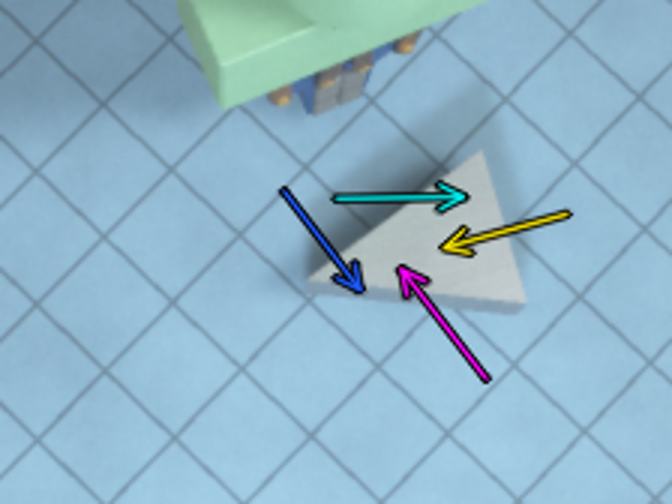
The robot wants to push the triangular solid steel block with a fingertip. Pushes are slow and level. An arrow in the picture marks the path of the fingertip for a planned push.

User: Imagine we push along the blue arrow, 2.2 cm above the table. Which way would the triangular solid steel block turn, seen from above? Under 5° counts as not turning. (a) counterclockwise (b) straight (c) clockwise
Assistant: a

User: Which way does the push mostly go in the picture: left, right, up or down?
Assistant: down

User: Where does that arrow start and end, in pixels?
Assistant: From (283, 190) to (360, 289)
